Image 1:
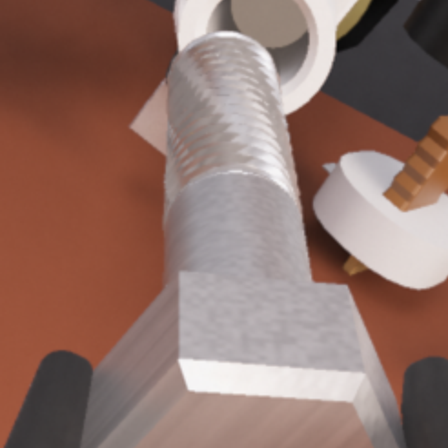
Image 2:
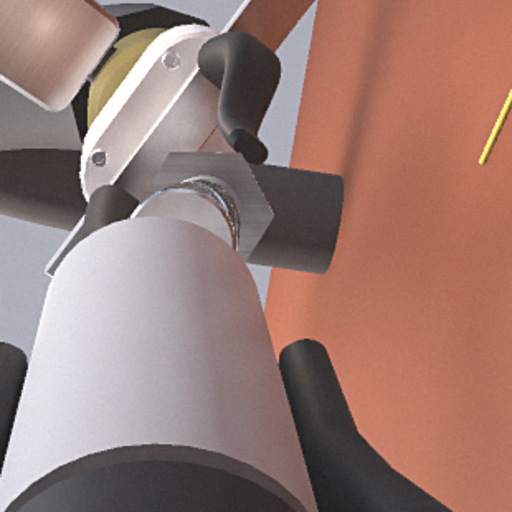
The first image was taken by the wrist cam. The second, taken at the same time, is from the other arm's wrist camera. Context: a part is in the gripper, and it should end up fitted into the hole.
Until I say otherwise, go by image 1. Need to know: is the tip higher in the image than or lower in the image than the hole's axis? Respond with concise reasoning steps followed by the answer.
Tip at (223, 82), hole at (256, 41)
Gap along the axis ≈ 22.8 mm
Pushed straight in, it lands at (237, 55)
Its miss has a component of 14.3 px down in the image
Scale that way ≈ 6.42 px/mm
Offset = 14.3 / 6.42 = 2.2 mm
Answer: Lower
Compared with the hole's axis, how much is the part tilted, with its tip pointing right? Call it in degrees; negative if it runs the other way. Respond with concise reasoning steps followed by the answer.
Tip at (223, 82)
50 mm back along its center line: (237, 284)
If it were straight, that would be at (173, 180)
The difference has a component of 59.9 px right
At about 9.78 px/mm, that's 59.9 / 9.78 = 6.1 mm
Its rear end leans asin(6.1 / 50) = 7° that way, so its tip points left
Answer: -7
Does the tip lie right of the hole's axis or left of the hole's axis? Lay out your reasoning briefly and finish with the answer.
Tip at (223, 82), hole at (256, 41)
Gap along the axis ≈ 22.8 mm
Pushed straight in, it lands at (237, 55)
Its miss has a component of 19.0 px left
Scale that way ≈ 6.23 px/mm
Offset = 19.0 / 6.23 = 3.0 mm
Answer: Left
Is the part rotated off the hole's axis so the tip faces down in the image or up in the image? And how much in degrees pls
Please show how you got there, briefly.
Tip at (223, 82)
50 mm back along its center line: (237, 284)
If it were straight, that would be at (173, 180)
The difference has a component of 108.4 px down in the image
At about 9.35 px/mm, that's 108.4 / 9.35 = 11.6 mm
Its rear end leans asin(11.6 / 50) = 13° that way, so its tip points up in the image
Answer: Up, 13°
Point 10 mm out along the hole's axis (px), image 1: (251, 51)
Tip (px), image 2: (178, 245)
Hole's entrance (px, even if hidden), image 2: (152, 320)
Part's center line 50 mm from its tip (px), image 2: (199, 219)
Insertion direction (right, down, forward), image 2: [0.01, 0.42, -0.91]
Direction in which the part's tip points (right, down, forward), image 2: [-0.09, 0.19, -0.98]
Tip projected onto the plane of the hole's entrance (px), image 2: (184, 312)
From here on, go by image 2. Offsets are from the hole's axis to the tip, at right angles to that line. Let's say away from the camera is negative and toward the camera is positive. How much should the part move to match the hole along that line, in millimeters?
-0.8 mm
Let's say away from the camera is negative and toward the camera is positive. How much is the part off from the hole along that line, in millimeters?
+0.8 mm
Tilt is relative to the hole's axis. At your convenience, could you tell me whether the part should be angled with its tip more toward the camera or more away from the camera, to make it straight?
Away
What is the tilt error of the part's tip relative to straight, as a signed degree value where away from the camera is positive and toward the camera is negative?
-14°
